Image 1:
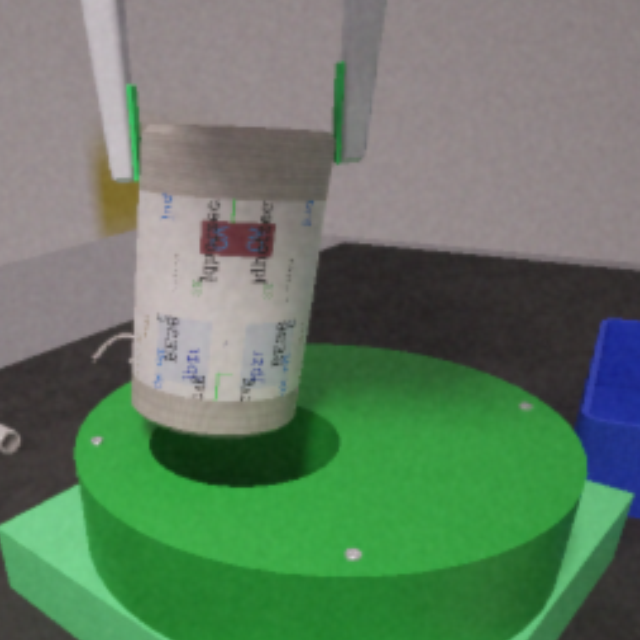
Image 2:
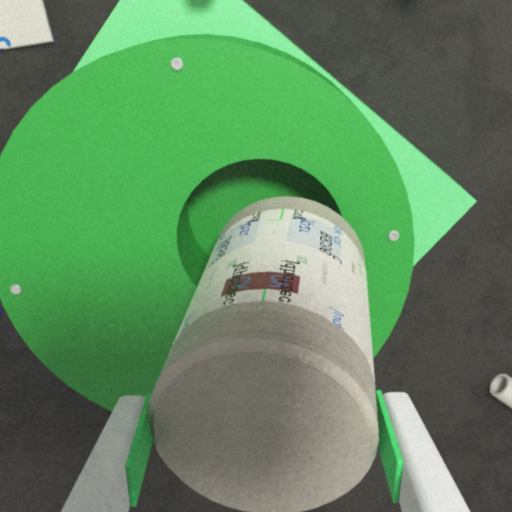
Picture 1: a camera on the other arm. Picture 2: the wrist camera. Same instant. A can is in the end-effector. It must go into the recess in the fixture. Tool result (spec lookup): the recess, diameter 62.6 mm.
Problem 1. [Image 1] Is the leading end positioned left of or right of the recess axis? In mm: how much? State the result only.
left, 10.0 mm

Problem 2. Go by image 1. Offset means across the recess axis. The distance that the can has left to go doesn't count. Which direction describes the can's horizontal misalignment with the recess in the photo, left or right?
Left

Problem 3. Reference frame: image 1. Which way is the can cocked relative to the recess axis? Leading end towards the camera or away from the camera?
towards

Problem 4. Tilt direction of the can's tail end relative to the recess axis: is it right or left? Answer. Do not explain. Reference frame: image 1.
right

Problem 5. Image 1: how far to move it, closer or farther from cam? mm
closer, 5.9 mm

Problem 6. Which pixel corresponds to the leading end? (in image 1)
x=211, y=408

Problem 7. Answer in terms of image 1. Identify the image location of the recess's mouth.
x=242, y=438

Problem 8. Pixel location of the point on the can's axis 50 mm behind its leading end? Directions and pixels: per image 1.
x=226, y=253

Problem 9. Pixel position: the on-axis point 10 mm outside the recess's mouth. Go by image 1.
x=242, y=410

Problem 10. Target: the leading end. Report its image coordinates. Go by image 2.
x=289, y=263

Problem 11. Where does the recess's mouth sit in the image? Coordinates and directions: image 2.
x=260, y=241

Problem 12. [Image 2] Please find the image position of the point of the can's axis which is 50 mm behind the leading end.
x=275, y=349

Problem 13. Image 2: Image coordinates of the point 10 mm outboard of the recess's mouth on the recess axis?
x=260, y=251

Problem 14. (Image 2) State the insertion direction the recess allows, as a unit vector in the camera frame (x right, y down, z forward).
[-0.01, -0.37, 0.93]

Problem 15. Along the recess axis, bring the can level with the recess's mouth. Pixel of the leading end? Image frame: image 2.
x=288, y=254

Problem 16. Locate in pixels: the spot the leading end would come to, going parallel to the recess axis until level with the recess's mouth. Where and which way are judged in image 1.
x=212, y=430

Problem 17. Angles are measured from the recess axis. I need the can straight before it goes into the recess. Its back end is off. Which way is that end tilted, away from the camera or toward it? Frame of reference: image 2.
Away from the camera.

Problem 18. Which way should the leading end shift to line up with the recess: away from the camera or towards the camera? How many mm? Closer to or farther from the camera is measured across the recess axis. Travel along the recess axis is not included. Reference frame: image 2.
towards, 5.8 mm

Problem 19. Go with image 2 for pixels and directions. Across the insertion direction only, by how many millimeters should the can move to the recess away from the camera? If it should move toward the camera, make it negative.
-5.8 mm
